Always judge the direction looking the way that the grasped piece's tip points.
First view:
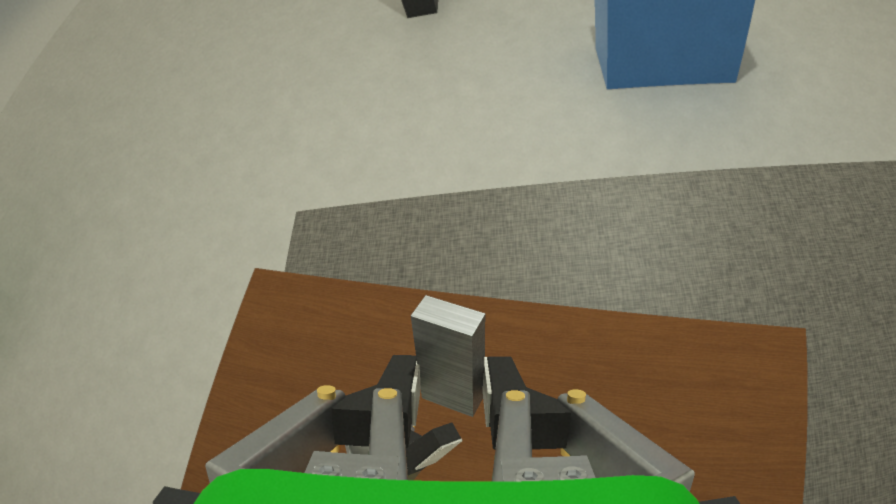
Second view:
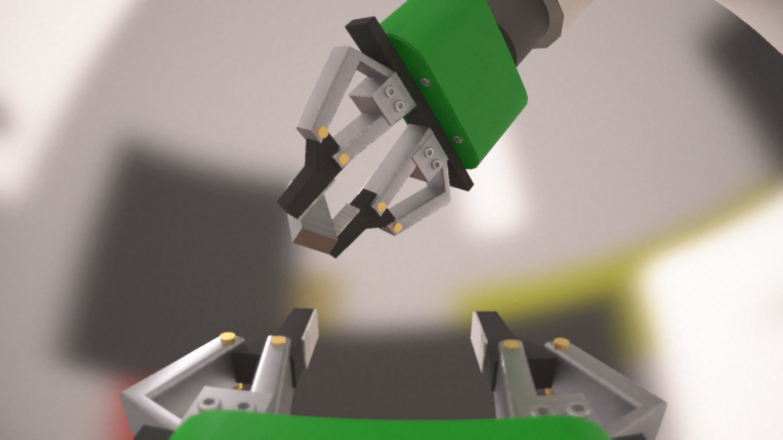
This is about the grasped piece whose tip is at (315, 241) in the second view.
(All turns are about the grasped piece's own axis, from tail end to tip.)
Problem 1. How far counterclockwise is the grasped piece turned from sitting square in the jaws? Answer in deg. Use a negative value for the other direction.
-25
